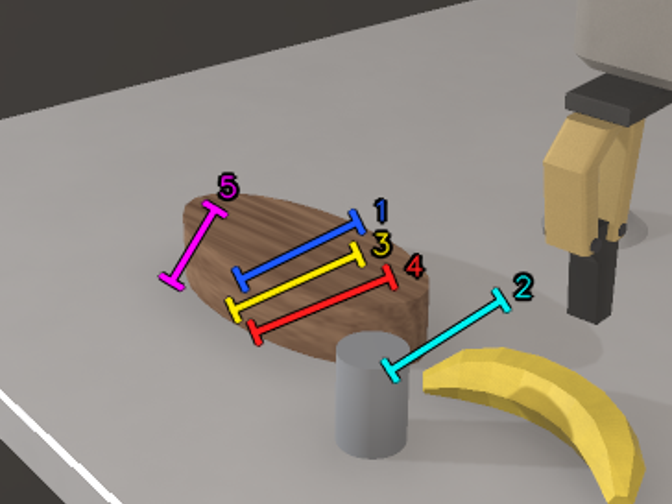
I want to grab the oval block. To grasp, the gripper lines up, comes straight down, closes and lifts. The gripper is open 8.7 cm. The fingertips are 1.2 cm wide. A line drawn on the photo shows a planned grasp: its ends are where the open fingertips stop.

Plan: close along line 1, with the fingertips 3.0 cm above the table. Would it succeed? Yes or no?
Yes
